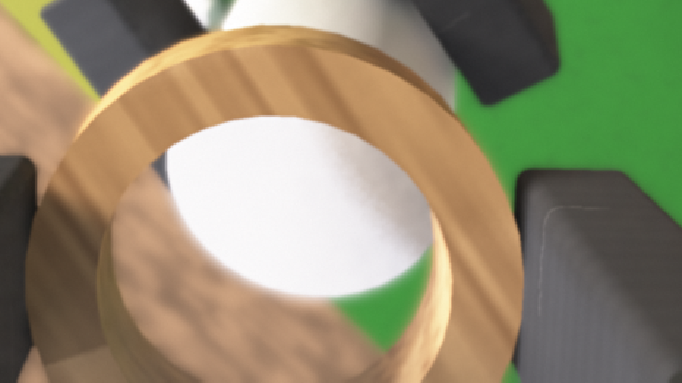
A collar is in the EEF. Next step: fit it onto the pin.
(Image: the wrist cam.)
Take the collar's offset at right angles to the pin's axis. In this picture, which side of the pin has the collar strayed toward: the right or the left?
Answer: It has strayed toward the left.
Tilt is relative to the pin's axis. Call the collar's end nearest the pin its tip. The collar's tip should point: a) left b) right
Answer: b
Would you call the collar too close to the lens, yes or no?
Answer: No
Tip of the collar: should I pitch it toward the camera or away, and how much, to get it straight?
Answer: Toward, 15°
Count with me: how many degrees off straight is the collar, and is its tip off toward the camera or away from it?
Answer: 15 degrees, away from the camera.
